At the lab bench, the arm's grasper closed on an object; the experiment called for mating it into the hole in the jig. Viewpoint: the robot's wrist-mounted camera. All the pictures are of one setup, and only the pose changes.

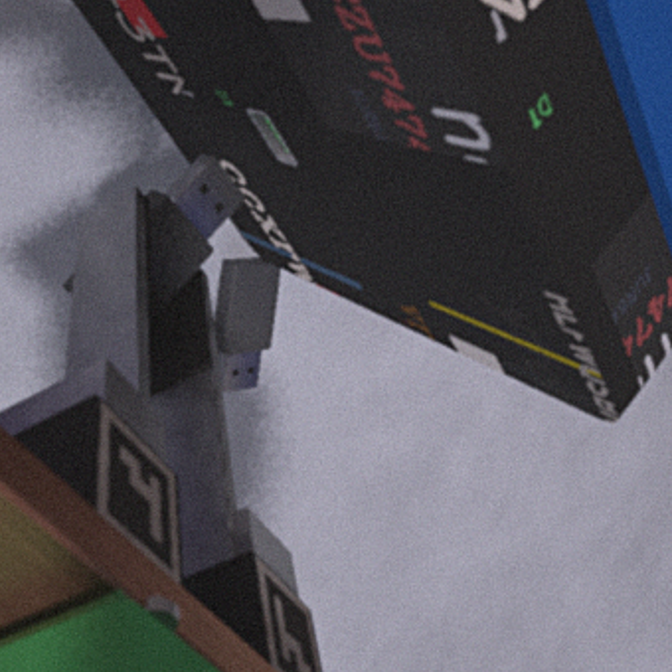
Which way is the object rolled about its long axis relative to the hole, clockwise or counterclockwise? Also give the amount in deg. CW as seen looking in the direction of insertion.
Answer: 1.5° counterclockwise
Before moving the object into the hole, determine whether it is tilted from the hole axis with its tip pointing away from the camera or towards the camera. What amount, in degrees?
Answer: 2.9° towards
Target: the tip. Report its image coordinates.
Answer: (225, 175)
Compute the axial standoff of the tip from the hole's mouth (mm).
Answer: 9.2

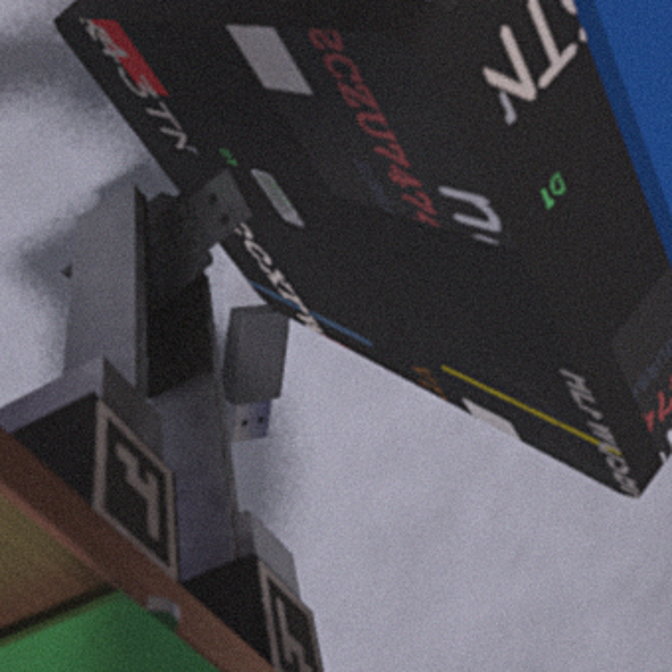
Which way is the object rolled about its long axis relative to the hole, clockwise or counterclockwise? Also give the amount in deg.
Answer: 0.6° counterclockwise
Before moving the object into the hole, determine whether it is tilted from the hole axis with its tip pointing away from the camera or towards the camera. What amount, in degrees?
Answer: 3.7° away
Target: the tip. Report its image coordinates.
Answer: (234, 189)
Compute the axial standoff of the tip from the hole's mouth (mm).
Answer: 0.9

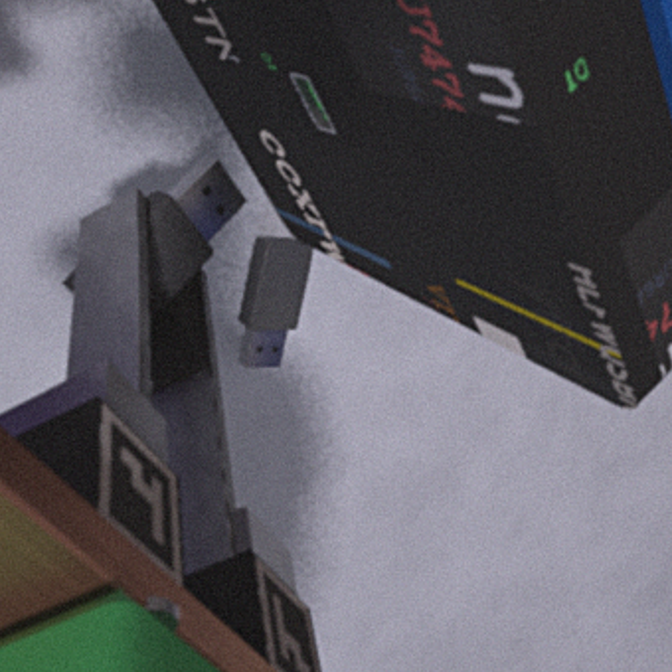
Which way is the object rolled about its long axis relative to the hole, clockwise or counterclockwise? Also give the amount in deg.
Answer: 0.0°
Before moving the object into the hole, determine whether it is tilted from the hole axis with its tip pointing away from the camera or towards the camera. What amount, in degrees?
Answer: 1.9° away
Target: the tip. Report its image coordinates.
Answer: (227, 178)
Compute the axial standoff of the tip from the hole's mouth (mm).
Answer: 20.2

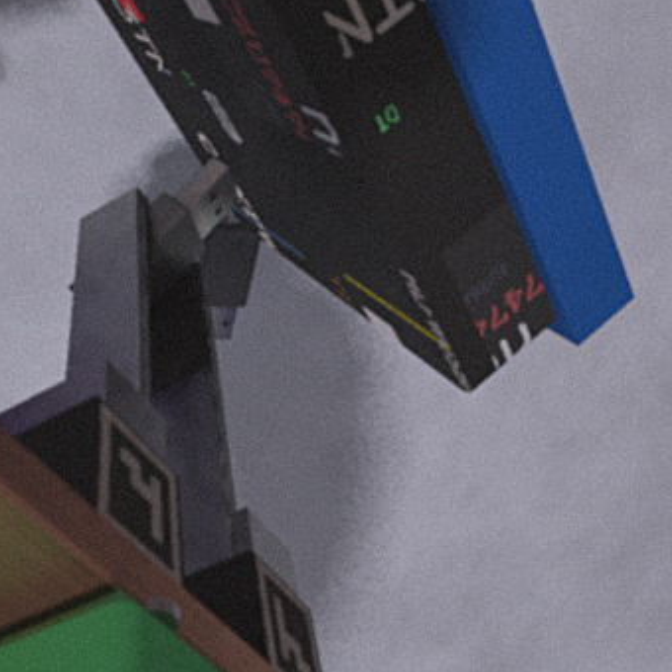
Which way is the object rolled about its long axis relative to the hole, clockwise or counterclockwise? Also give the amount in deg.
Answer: 28.4° clockwise
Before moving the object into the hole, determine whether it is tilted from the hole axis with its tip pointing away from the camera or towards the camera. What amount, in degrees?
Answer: 6.7° away
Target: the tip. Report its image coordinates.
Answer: (227, 178)
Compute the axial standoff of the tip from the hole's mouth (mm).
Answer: 11.0

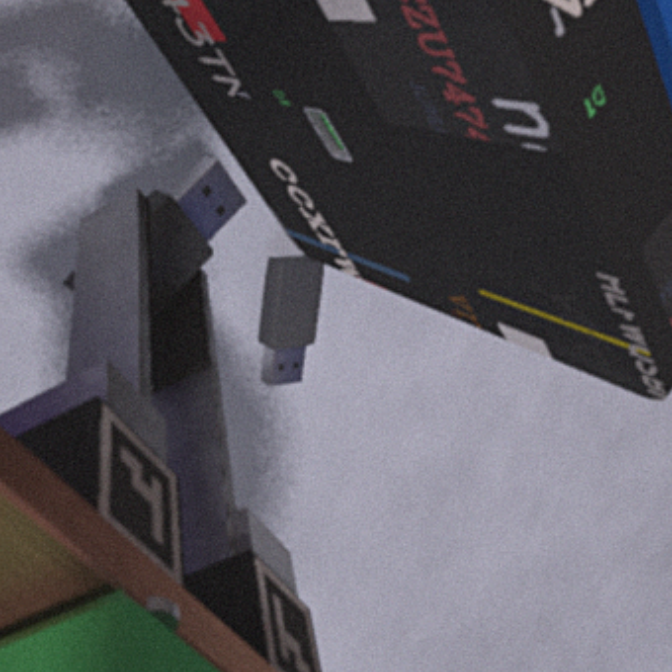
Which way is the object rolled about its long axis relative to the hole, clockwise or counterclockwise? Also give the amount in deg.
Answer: 1.1° clockwise
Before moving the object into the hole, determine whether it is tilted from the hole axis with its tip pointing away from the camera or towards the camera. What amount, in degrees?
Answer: 0.0°
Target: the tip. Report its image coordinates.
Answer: (227, 178)
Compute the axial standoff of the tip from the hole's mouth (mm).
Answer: 20.4

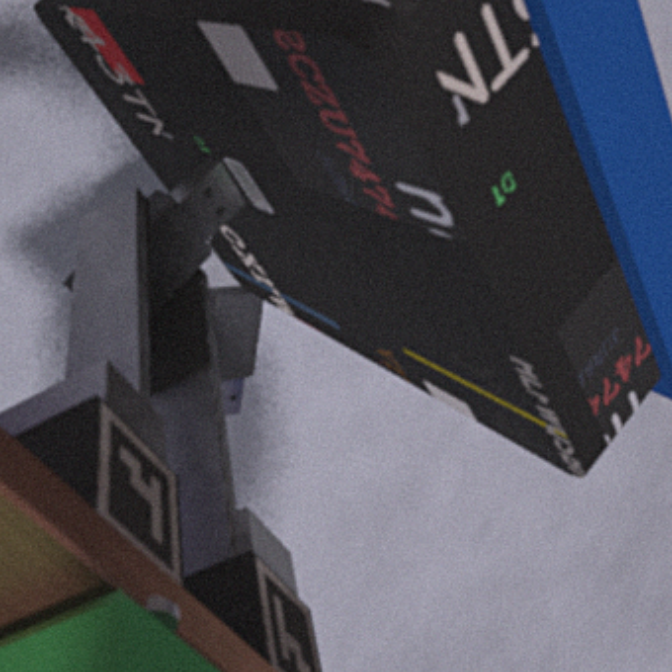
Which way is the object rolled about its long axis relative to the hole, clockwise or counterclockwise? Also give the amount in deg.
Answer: 5.4° clockwise
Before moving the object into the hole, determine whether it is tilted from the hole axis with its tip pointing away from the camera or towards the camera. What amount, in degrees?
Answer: 0.0°
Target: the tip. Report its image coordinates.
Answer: (227, 178)
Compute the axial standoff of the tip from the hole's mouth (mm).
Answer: 0.1

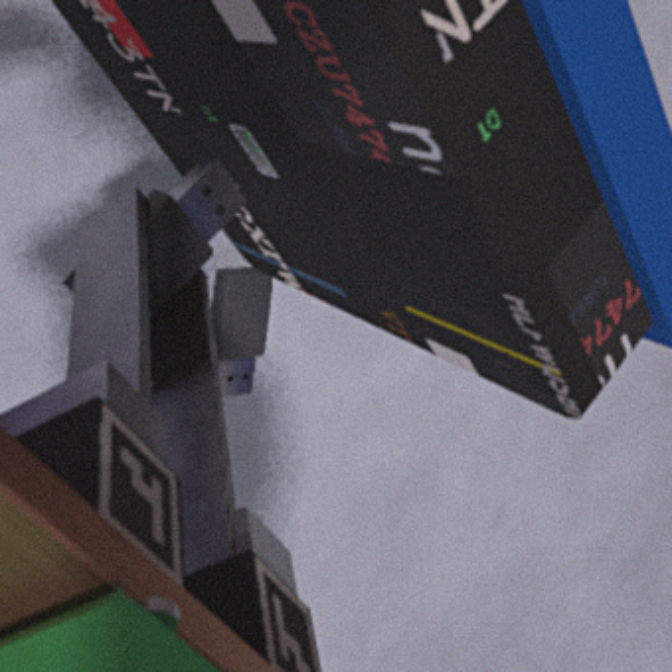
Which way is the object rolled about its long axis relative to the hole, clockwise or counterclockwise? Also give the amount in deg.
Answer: 0.0°
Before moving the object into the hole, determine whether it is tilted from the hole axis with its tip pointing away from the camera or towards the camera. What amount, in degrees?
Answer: 0.0°
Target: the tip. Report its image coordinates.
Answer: (227, 178)
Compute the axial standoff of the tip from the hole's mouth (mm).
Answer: 7.9

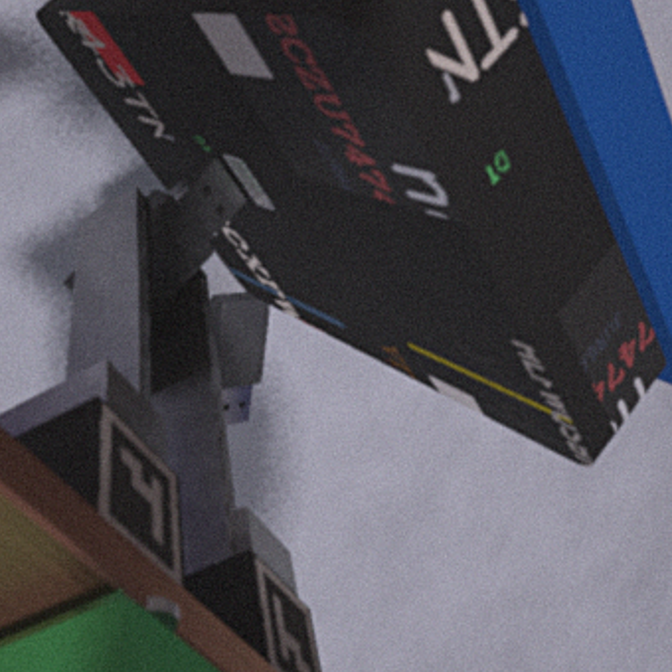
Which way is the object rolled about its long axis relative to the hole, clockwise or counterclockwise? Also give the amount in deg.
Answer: 1.2° clockwise
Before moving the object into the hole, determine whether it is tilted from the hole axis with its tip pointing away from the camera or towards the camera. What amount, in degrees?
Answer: 0.4° away
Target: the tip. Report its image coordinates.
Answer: (226, 177)
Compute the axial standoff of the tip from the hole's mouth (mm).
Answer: 0.9
